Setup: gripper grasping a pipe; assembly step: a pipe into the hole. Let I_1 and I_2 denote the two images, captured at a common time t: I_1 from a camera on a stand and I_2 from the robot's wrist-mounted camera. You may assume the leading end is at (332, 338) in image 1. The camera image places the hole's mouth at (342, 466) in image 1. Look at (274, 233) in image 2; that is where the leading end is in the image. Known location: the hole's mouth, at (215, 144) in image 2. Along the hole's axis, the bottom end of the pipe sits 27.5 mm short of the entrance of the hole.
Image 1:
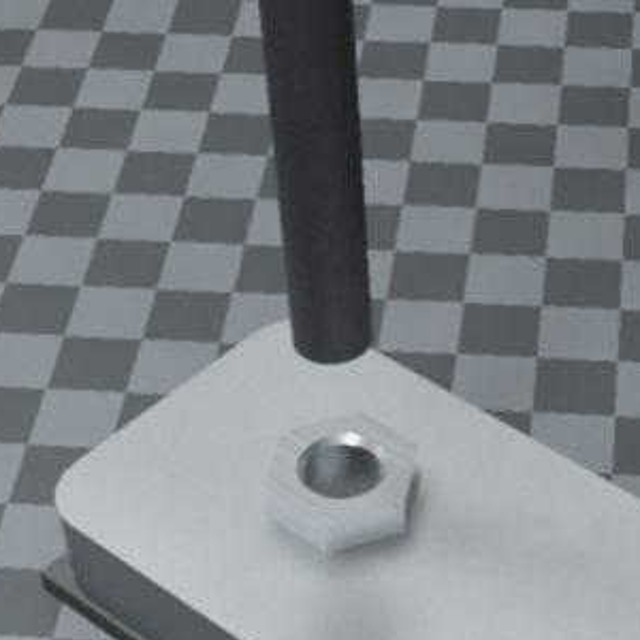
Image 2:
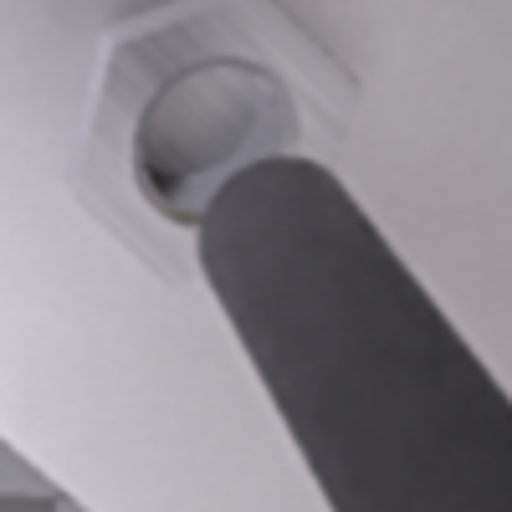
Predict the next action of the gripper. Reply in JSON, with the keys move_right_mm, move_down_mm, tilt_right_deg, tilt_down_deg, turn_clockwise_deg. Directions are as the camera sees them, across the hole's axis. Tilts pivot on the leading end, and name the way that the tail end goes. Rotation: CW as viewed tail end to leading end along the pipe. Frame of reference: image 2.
{"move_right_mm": 0.0, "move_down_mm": 0.0, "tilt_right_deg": 0, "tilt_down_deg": 0, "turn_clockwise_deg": 0}
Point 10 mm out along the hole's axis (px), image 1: (339, 421)
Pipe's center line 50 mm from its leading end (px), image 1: (309, 52)
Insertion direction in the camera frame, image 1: [0.02, 0.66, 0.75]
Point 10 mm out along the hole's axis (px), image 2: (235, 174)
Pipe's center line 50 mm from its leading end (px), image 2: (427, 468)
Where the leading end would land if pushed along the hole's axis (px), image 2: (215, 144)
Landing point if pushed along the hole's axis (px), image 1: (342, 466)
